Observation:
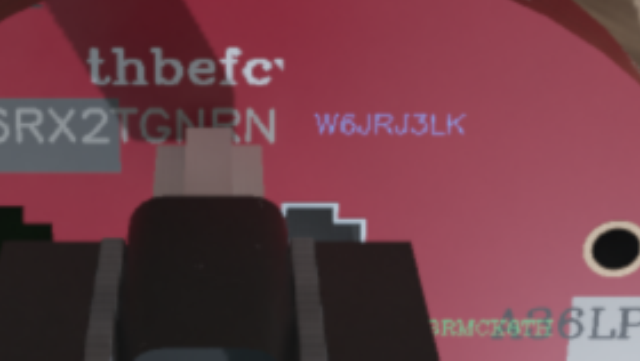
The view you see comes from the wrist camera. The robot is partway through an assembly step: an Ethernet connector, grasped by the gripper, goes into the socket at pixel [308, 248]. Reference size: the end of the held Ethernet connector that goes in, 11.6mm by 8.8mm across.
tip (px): (209,169)
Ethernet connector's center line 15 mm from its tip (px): (207,254)
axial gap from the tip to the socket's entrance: 0.0023 m
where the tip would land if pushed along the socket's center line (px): (209,158)
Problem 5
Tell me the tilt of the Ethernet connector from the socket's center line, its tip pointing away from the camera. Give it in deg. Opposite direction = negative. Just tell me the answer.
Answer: 0
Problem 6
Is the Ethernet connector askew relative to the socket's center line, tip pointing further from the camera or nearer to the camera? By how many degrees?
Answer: 0 degrees
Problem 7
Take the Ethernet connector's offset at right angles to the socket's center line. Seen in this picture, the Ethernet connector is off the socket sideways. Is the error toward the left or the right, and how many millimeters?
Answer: Toward the left, 11.0 mm
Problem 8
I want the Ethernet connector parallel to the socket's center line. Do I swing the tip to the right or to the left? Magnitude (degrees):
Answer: 0 degrees
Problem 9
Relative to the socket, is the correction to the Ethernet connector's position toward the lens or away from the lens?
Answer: Away from the lens
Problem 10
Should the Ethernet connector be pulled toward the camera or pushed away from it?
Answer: pushed
